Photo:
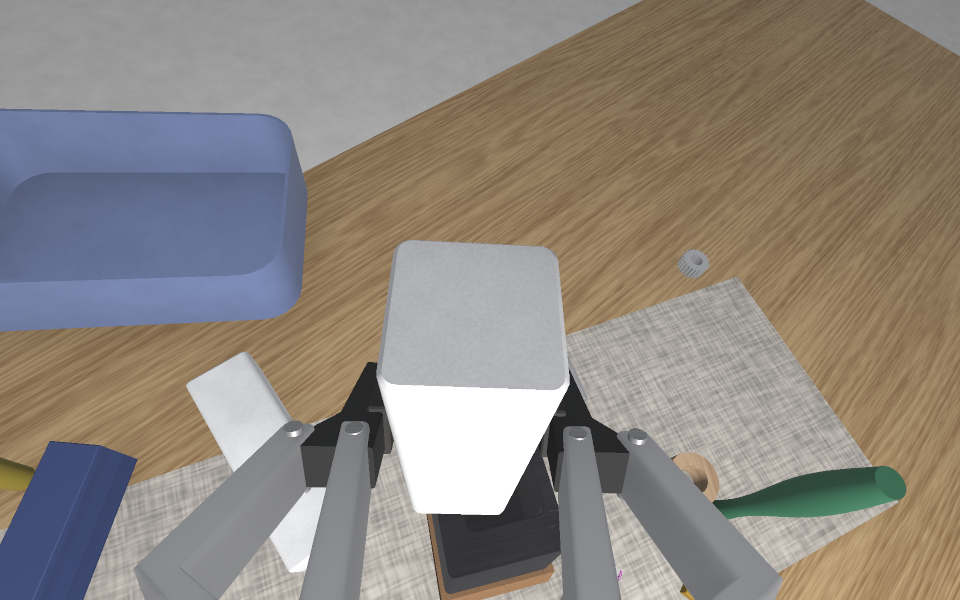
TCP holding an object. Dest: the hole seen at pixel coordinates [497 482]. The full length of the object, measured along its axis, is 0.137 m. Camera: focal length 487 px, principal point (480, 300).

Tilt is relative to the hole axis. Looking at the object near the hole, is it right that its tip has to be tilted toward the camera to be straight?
Yes

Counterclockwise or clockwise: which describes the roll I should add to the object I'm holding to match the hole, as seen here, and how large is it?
Counterclockwise, 14°.

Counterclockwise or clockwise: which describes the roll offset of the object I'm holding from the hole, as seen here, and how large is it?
Clockwise, 14°.

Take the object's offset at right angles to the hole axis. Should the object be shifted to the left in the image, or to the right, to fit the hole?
It should be shifted to the right.

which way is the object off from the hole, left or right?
left

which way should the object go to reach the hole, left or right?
right

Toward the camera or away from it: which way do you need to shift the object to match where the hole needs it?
Away
